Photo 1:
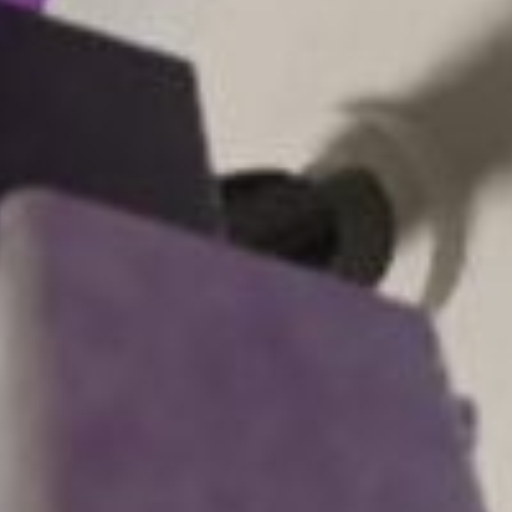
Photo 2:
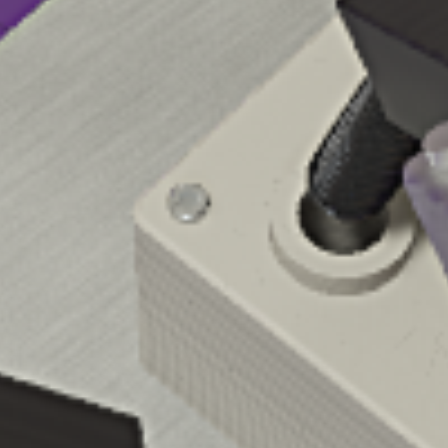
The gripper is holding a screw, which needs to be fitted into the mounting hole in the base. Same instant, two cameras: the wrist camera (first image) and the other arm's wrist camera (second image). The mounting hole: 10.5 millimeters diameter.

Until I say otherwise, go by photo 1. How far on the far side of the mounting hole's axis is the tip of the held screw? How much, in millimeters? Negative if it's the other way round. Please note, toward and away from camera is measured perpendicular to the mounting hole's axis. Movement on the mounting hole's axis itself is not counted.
0

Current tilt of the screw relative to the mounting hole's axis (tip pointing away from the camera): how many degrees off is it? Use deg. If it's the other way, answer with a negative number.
16

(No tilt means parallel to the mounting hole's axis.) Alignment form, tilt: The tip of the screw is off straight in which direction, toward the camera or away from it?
The tip is off straight by 16° away from the camera.

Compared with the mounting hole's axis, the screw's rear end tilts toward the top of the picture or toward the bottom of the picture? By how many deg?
2 degrees down

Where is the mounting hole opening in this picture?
(337, 229)

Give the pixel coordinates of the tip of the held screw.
(277, 237)

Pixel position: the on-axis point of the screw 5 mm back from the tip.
(247, 243)

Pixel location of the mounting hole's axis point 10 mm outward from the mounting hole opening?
(246, 240)

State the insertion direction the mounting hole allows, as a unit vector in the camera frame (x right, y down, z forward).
[0.67, 0.05, 0.74]

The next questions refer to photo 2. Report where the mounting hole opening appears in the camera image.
(343, 215)

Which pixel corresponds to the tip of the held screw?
(346, 184)

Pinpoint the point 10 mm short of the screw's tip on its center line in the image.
(375, 143)

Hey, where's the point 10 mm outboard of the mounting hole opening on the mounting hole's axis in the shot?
(347, 168)

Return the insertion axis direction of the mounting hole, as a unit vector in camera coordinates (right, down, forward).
[0.03, 0.54, 0.84]

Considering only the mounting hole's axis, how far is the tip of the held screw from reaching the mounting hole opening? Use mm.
7 mm

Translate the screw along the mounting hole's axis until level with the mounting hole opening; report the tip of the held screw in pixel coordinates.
(343, 215)

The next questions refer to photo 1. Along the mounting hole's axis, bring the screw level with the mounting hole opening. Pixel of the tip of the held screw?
(338, 230)
